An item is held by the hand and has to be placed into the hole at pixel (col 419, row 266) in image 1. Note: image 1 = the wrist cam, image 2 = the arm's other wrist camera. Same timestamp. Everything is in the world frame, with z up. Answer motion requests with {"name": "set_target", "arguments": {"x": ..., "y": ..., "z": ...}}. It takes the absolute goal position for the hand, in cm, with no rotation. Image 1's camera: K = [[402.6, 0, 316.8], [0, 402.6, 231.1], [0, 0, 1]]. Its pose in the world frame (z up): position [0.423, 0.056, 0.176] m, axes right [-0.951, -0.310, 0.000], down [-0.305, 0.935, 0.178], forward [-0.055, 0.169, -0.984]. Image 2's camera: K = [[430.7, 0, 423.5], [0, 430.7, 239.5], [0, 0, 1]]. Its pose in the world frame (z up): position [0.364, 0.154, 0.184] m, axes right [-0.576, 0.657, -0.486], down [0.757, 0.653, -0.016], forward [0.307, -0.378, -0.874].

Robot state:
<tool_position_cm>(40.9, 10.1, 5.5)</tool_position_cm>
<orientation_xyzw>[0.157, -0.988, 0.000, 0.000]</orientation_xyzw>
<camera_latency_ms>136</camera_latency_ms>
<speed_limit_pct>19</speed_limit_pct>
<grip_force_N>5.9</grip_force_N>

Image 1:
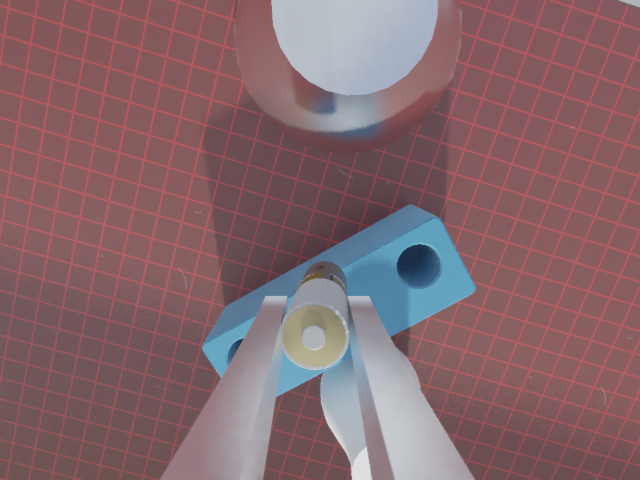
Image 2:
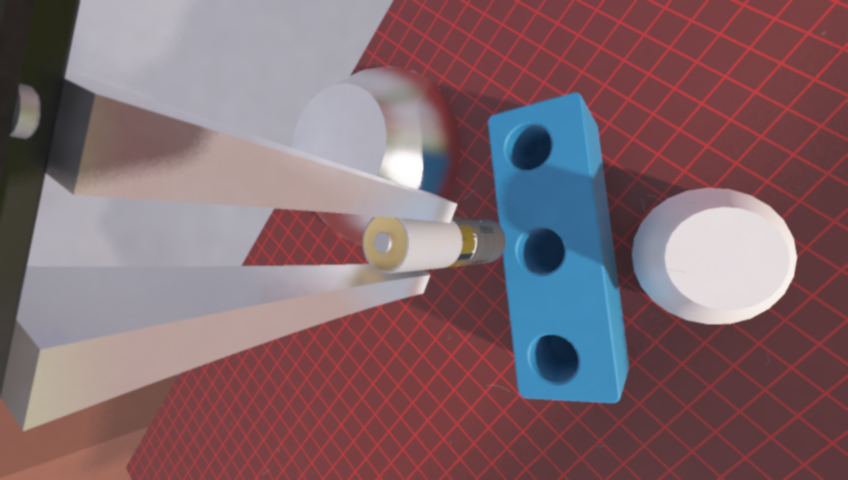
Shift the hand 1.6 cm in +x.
{"name": "set_target", "arguments": {"x": 42.5, "y": 10.1, "z": 5.5}}

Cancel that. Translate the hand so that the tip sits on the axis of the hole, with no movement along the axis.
{"name": "set_target", "arguments": {"x": 36.9, "y": 8.5, "z": 5.5}}
